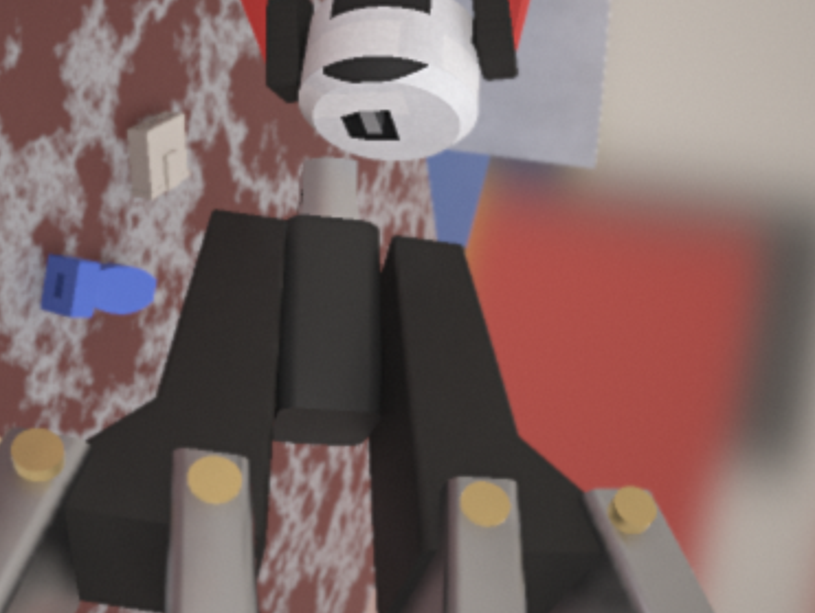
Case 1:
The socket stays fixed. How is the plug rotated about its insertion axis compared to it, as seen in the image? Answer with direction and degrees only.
clockwise 24 degrees

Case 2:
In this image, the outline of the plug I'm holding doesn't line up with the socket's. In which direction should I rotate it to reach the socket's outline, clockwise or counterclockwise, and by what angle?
Counterclockwise, 24°.

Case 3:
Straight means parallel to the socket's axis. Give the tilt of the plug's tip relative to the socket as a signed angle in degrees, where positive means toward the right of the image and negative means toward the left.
-6°

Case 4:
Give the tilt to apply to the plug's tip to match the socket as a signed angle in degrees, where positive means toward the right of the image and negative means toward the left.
+6°

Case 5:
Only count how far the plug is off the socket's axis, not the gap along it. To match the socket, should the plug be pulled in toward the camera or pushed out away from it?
Pulled in

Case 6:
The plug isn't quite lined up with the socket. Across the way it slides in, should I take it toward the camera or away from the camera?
toward

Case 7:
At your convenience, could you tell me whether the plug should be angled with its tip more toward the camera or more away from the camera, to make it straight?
Toward

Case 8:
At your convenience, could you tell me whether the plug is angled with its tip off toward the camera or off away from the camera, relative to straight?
Away

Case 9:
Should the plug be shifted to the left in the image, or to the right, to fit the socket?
It should be shifted to the right.

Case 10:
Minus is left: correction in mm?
5.4 mm
